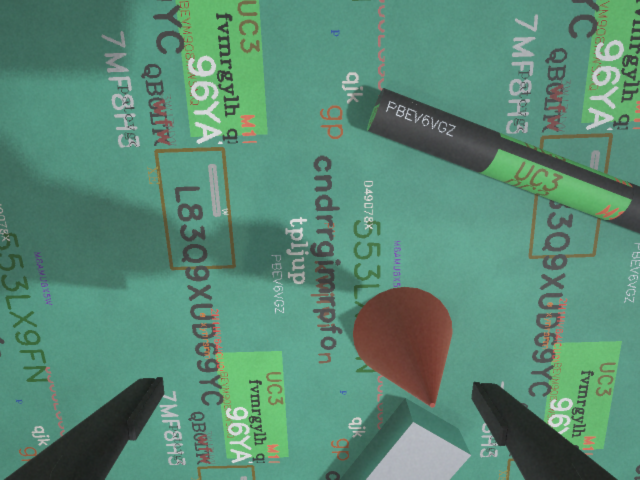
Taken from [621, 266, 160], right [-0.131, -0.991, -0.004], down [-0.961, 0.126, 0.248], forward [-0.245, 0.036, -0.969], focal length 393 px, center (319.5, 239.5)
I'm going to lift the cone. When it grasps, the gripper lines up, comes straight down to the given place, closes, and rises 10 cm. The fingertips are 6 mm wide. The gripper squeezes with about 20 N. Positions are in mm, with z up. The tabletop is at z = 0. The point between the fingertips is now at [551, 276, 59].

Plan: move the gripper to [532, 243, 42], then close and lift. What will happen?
It's held firmly, and lifts cleanly.

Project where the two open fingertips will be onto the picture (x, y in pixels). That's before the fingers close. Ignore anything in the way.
[288, 392] and [551, 396]

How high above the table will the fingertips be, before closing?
42 mm
